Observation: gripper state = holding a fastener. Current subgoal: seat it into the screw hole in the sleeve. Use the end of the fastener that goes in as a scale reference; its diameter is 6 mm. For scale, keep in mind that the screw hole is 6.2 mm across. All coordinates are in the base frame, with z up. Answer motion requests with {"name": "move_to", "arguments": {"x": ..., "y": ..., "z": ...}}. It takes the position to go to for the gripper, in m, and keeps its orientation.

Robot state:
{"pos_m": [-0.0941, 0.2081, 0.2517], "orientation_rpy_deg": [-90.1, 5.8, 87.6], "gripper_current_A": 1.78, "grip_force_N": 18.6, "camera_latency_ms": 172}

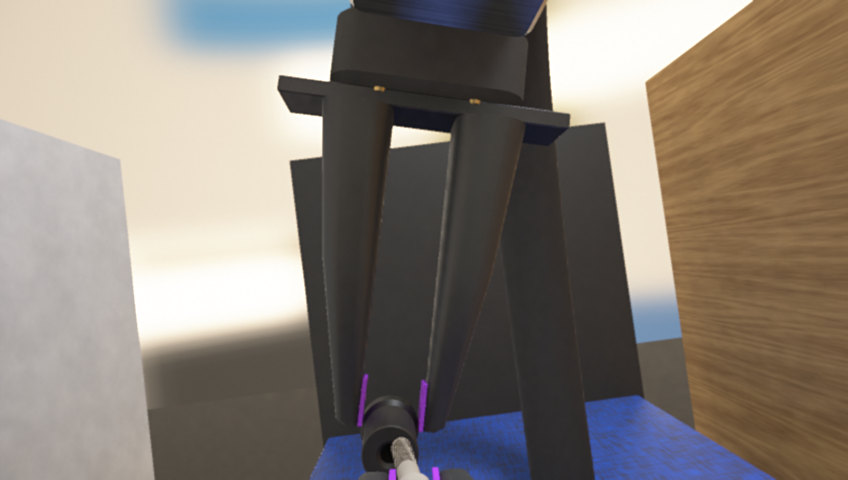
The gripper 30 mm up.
{"name": "move_to", "arguments": {"x": -0.0941, "y": 0.2081, "z": 0.2817}}
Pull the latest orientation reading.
[-90.1, 5.8, 87.6]
